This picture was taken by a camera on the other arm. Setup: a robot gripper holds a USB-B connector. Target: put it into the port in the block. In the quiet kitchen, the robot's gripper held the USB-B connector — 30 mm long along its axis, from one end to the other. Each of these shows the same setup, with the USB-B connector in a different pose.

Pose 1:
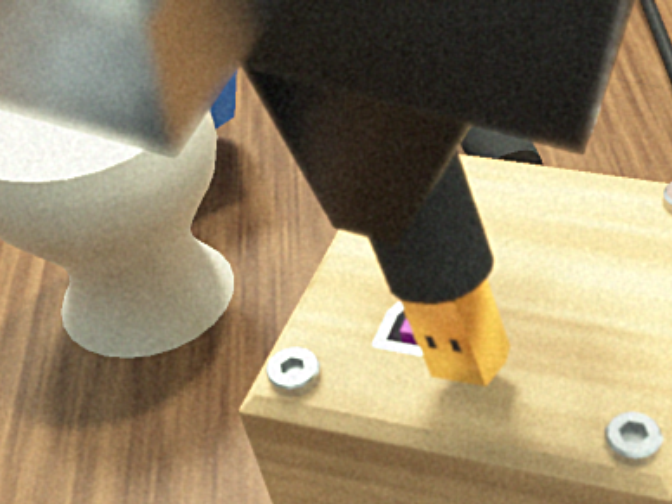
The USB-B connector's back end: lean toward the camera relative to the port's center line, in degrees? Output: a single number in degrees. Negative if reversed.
-14
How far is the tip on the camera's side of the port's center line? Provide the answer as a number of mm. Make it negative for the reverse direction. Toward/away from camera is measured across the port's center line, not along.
10.1
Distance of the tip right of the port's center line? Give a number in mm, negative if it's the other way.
5.6
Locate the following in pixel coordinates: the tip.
(475, 363)
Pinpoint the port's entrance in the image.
(426, 324)

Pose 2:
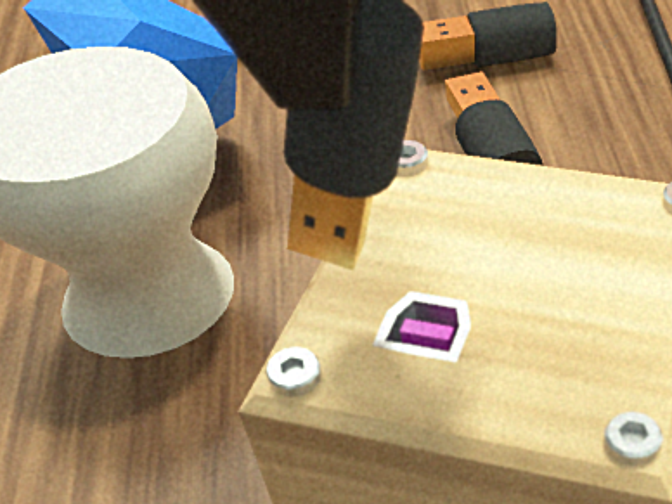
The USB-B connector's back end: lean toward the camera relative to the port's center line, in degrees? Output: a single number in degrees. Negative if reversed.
7
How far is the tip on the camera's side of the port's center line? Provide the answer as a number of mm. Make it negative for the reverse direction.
-4.5
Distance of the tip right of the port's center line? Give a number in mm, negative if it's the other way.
-10.0
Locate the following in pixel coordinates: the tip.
(329, 240)
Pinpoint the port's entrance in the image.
(426, 324)

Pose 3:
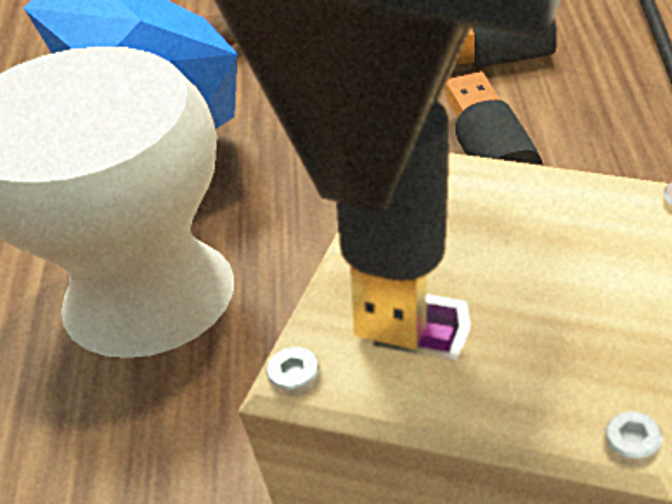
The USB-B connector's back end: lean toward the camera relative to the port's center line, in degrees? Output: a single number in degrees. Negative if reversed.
0
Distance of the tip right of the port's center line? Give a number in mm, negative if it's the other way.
-4.0
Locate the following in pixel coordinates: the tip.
(393, 324)
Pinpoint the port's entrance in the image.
(426, 324)

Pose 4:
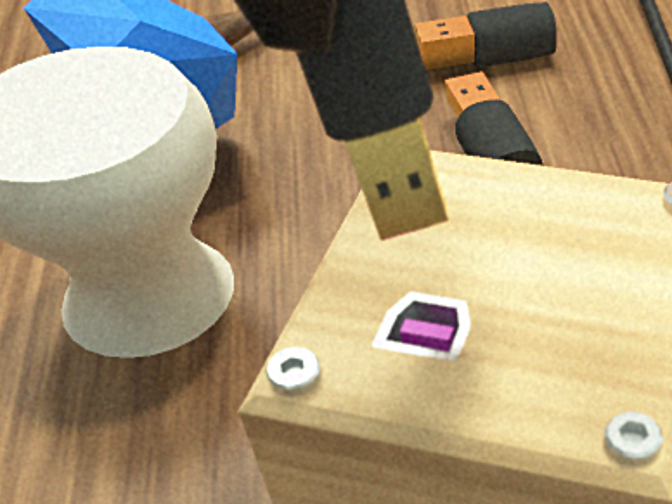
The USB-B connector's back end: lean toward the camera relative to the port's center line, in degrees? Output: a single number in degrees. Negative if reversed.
-17
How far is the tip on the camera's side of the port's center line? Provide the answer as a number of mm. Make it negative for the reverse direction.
-1.9
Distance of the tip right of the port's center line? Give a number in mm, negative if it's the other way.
0.0
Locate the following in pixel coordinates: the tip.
(414, 219)
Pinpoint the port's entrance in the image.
(426, 324)

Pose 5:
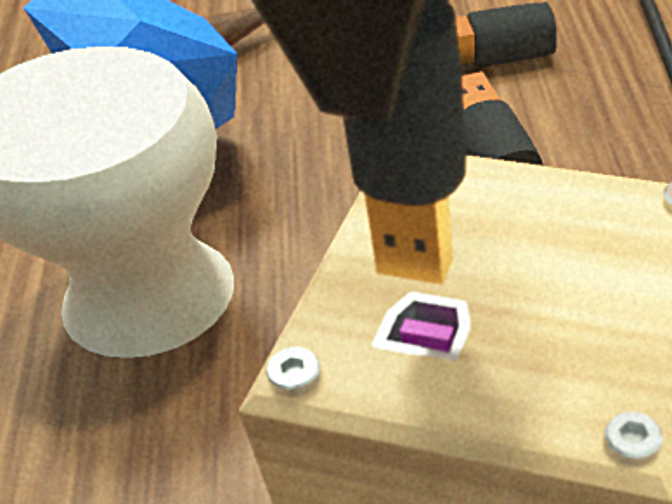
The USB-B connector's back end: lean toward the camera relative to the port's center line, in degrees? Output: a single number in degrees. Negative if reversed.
0
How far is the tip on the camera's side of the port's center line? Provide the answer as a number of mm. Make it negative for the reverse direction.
0.0
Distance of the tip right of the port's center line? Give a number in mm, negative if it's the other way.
0.0
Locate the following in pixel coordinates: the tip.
(419, 260)
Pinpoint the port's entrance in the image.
(426, 324)

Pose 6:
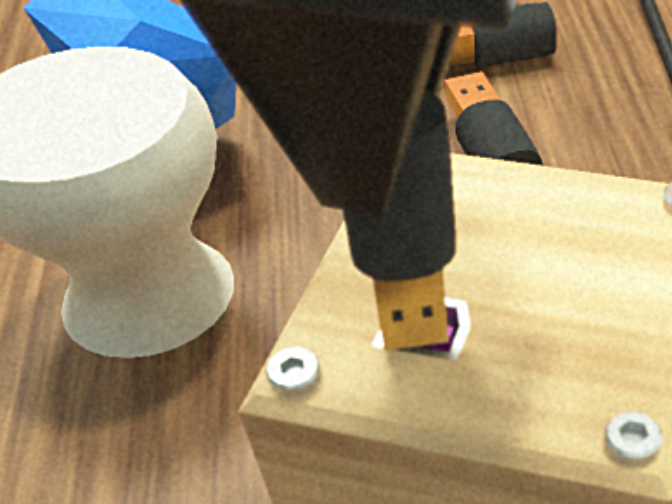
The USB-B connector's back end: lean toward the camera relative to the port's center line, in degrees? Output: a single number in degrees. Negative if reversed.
-1
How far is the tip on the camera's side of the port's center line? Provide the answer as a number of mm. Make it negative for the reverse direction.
1.1
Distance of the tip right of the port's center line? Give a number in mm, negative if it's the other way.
-1.7
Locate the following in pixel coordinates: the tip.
(412, 326)
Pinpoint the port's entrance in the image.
(426, 324)

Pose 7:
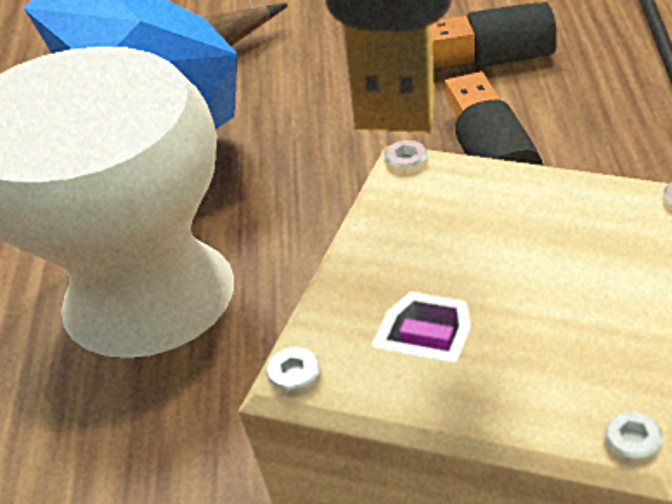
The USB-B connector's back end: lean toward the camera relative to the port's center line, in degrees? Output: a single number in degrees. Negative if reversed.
0
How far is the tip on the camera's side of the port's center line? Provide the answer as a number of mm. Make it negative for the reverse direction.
-5.8
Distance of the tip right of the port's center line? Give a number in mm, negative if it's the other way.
-0.7
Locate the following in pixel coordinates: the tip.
(396, 113)
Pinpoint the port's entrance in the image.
(426, 324)

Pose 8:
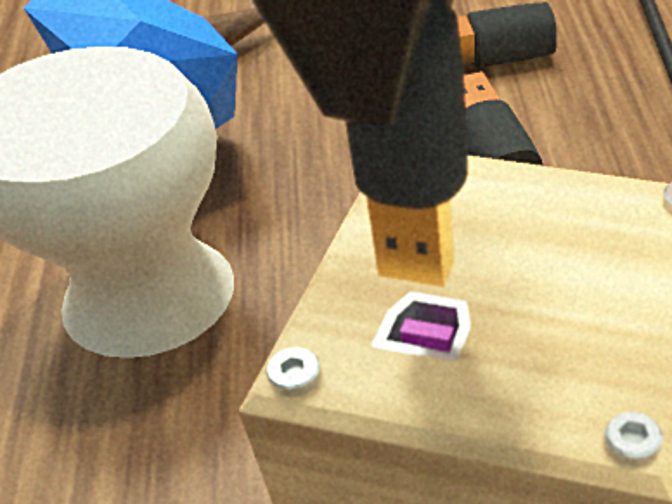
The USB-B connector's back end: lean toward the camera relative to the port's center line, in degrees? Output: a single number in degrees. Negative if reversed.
0
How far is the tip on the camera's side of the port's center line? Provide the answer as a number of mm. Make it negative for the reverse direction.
-0.1
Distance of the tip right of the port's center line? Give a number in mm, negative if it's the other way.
0.1
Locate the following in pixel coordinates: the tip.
(420, 262)
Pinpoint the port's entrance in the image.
(426, 324)
